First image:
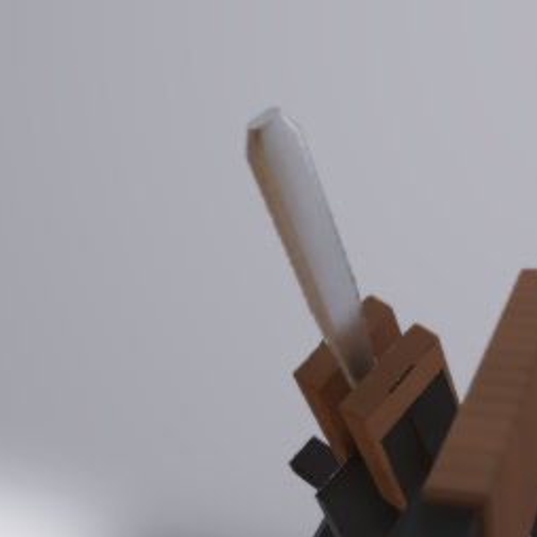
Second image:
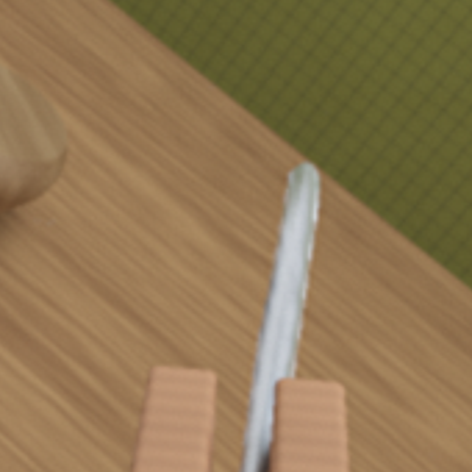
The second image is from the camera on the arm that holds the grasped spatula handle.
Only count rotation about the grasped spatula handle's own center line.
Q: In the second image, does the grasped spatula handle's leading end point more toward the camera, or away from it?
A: Away
